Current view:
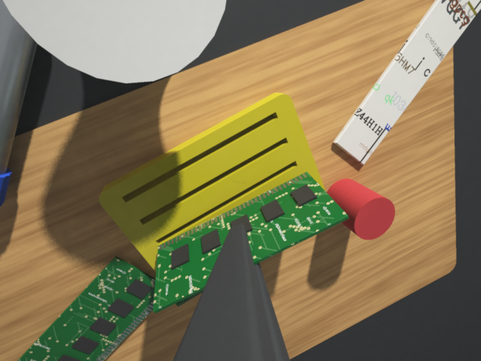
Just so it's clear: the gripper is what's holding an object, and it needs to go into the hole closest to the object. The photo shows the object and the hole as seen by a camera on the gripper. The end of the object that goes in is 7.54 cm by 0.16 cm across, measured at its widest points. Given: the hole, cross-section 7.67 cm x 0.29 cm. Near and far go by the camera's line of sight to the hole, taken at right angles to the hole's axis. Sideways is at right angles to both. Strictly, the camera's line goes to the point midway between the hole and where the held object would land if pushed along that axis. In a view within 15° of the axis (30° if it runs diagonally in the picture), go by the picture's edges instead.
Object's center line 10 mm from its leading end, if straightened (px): (238,220)
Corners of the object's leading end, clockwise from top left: (161,243), (303,173), (304,175), (163,246)
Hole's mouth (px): (228,202)
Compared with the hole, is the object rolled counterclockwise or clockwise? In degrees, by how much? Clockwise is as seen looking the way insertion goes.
Counterclockwise, 0.1 deg
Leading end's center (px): (232,210)
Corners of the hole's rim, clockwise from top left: (156,240), (294,161), (296,166), (159,245)
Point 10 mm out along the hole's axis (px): (233,211)
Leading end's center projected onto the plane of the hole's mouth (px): (228,202)
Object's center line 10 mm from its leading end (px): (236,222)
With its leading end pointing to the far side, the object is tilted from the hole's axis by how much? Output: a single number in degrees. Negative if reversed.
-4.3
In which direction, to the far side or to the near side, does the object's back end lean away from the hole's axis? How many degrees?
Far side, 4.3 deg
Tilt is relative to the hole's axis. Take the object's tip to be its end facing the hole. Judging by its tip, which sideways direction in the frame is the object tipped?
Right
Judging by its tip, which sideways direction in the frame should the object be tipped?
Left
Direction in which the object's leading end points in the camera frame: [-0.20, -0.45, 0.87]
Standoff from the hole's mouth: 7.8 mm
